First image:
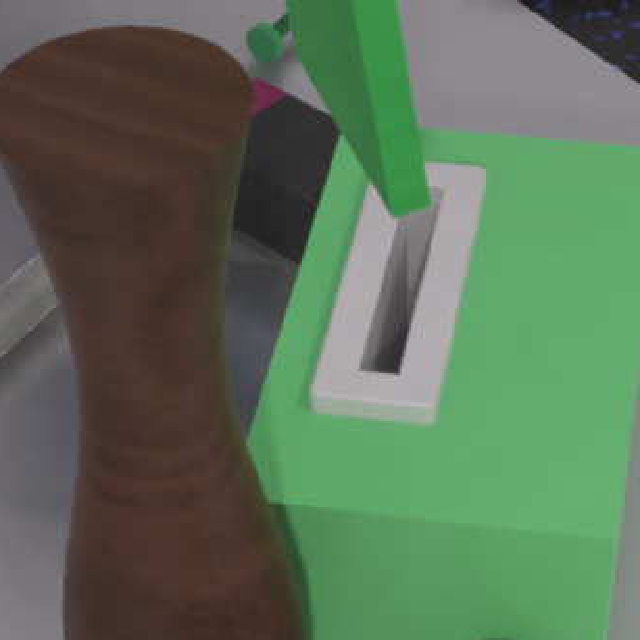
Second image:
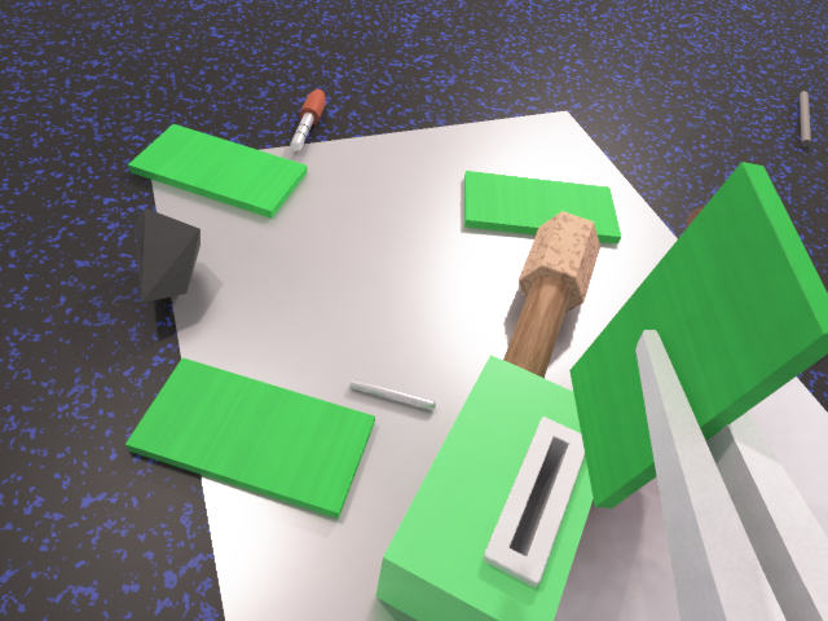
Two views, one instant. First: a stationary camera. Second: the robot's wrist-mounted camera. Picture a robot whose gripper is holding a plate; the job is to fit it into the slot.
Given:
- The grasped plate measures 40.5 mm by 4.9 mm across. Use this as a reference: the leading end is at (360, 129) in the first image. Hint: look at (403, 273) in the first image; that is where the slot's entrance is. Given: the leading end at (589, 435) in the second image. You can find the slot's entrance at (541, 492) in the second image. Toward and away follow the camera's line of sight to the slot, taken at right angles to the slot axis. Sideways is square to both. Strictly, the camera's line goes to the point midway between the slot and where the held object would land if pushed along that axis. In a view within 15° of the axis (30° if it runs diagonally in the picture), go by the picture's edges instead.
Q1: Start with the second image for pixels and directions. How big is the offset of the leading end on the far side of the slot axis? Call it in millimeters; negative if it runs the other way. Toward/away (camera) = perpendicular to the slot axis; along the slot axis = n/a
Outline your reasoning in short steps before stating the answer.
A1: The second image: leading end at (589, 435), slot at (541, 492)
The first image: leading end at (360, 129), slot at (403, 273)
Let g be the gap along the axis, d the offset away from the second image's camera, and s the offset to the right in the second image
s ≈ 3.1 mm
In the second image it looks 20.2 mm out along the axis: 0.49 g + 0.87 d - 0.01 s = 20.2
In the first image it looks 18.0 mm out along the axis: 0.78 g - 0.6 d + 0.2 s = 18.0
Solving: g = 28.0 mm, d = 7.5 mm
So: +7.5

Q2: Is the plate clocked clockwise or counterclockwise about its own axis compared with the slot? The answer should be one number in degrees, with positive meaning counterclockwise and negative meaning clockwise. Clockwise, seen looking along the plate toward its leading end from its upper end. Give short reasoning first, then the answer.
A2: Across its leading end, its midline runs from (576, 371) to (603, 508)
Matched to the slot, that would run from (608, 381) to (567, 496)
So it's rolled about 28° counterclockwise
So: +28
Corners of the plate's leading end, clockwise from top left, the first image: (297, 59), (332, 48), (431, 207), (393, 220)
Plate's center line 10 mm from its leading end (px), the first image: (347, 61)
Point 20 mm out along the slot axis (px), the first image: (402, 153)
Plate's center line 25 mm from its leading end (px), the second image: (634, 391)
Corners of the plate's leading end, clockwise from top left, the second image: (569, 370), (584, 372), (612, 508), (594, 507)
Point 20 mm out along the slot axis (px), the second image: (559, 461)
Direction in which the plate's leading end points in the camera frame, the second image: [-0.23, 0.58, 0.78]
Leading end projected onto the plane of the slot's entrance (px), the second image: (561, 480)
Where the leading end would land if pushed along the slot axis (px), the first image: (365, 301)

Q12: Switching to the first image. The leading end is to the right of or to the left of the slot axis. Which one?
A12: Left

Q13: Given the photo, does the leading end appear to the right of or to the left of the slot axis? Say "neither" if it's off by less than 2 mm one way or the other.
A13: Left

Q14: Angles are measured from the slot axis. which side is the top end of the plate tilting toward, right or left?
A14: left

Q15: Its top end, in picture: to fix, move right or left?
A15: right
